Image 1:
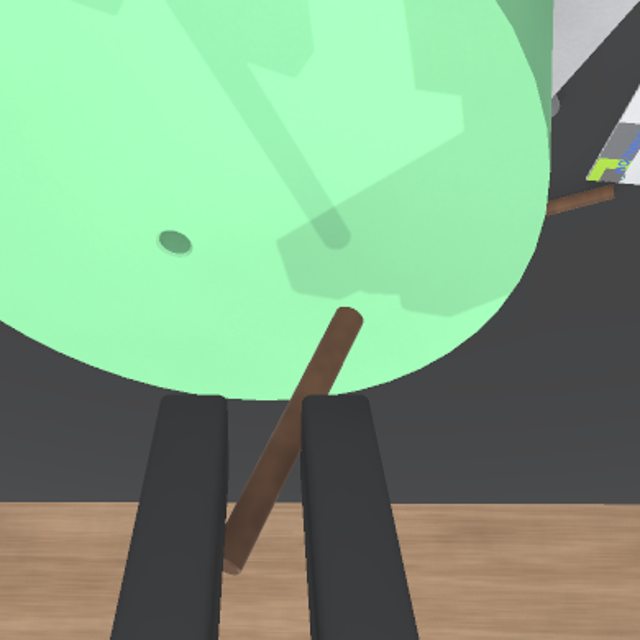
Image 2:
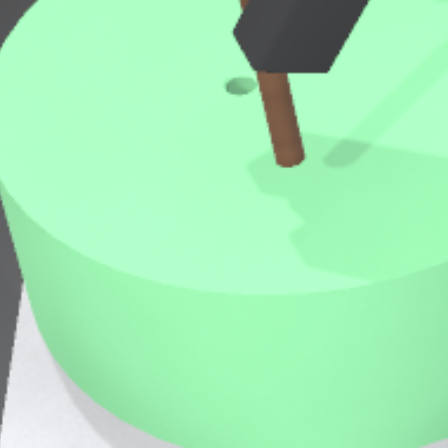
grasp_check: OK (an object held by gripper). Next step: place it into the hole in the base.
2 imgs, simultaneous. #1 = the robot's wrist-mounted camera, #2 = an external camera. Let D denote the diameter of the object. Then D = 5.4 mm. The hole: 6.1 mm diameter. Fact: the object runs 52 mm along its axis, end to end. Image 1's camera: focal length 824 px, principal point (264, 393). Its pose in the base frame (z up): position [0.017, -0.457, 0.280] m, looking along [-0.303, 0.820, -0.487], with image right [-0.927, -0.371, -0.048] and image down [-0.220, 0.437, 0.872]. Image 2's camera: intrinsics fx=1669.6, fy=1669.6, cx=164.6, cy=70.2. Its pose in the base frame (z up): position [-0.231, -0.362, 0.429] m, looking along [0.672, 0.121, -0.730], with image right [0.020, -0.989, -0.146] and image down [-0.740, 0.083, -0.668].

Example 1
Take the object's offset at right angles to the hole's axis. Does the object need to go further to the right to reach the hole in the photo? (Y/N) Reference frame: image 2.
N

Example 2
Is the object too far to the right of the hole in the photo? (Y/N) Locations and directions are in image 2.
Y

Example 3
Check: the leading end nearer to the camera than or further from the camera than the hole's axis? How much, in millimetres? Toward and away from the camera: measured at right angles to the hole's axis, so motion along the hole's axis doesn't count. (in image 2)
Nearer, 34.0 mm

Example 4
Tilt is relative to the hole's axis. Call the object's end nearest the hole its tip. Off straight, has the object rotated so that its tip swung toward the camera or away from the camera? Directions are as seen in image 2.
Toward the camera
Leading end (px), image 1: (350, 315)
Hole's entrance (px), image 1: (174, 244)
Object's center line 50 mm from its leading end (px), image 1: (229, 555)
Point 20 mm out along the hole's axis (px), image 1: (145, 327)
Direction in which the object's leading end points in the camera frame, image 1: [0.42, -0.77, 0.48]
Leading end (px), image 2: (291, 160)
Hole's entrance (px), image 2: (240, 83)
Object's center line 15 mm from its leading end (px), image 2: (274, 88)
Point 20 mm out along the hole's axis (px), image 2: (229, 3)
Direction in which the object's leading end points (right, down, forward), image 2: [0.22, 0.88, 0.42]
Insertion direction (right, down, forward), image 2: [0.14, 0.78, 0.61]
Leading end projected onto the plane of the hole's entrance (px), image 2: (295, 192)
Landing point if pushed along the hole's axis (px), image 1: (356, 282)
